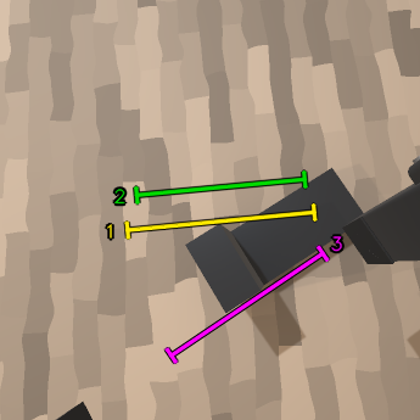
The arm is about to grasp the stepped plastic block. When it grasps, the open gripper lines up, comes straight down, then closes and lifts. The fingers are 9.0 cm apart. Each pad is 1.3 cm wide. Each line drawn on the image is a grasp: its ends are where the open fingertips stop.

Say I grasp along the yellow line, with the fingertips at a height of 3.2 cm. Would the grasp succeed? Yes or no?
No
